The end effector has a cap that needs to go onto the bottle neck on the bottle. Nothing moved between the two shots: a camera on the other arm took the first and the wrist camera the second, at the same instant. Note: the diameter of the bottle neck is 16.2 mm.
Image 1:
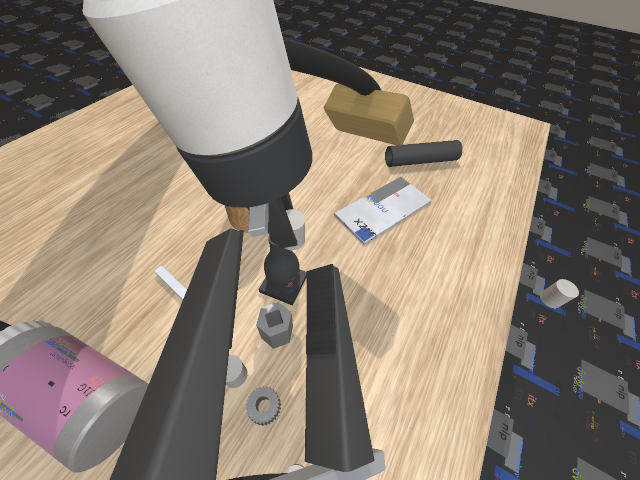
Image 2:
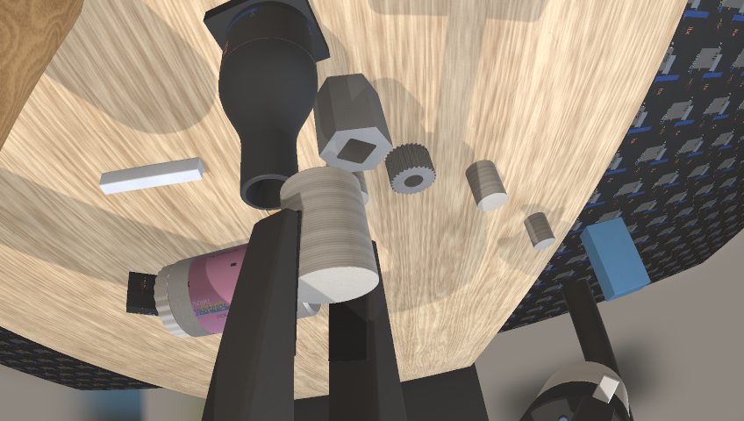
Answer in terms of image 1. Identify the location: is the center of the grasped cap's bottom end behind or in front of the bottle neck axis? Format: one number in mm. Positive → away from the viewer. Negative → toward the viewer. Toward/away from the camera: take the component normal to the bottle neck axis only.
-7.3

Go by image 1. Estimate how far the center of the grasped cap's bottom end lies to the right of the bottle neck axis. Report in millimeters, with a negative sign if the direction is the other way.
11.7

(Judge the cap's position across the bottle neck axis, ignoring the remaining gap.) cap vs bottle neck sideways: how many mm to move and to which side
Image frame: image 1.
11.7 mm, left

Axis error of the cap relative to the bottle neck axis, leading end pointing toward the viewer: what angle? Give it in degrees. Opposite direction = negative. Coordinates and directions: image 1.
0
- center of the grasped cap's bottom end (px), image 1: (292, 240)
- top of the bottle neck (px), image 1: (278, 237)
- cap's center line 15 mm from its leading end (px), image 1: (291, 228)
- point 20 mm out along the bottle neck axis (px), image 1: (276, 222)
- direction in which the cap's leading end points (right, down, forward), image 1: [-0.04, 0.60, 0.80]
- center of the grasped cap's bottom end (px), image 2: (320, 191)
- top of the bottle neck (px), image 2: (270, 194)
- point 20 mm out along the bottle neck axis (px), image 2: (273, 262)
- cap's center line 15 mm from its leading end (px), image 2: (327, 243)
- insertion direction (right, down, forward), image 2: [-0.17, -0.83, 0.53]
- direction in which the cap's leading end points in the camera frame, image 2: [-0.18, -0.83, 0.53]
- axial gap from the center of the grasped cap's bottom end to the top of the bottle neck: 3.9 mm
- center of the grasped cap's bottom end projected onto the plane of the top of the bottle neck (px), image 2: (318, 179)
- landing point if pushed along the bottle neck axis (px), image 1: (292, 243)

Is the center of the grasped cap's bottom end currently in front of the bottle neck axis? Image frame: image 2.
yes
